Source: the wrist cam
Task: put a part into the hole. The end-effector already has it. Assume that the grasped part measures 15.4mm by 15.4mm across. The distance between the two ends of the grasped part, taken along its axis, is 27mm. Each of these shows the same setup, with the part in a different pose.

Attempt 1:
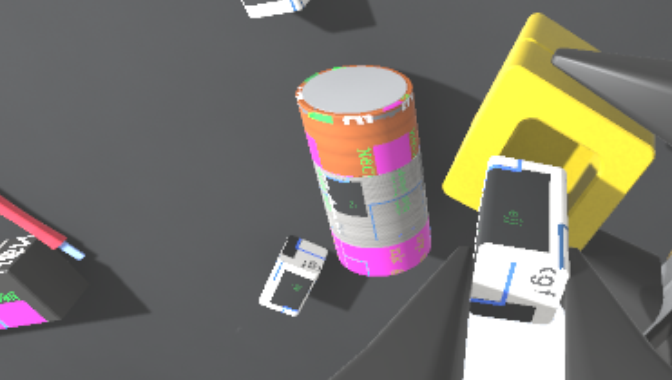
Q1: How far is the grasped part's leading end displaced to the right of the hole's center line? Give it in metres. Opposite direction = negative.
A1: -0.0035
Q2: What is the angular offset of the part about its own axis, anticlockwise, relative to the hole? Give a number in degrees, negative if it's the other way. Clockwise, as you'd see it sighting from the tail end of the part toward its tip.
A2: 16
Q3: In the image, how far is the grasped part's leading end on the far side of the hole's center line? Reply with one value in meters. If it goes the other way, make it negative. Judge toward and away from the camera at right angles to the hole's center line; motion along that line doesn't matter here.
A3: 0.0029
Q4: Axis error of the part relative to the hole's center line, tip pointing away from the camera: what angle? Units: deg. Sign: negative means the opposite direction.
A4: -7

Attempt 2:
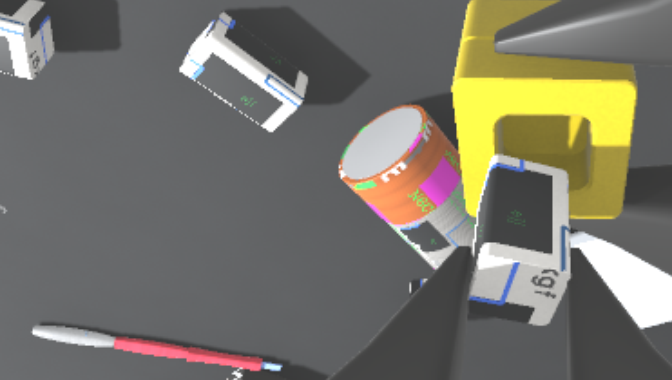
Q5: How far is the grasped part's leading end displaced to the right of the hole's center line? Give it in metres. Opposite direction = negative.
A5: -0.0044
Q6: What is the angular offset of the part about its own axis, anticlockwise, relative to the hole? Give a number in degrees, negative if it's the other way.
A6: -16
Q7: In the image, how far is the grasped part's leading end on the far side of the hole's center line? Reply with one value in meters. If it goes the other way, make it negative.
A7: 0.0066
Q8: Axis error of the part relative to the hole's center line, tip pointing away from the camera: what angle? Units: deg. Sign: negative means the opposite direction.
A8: 0
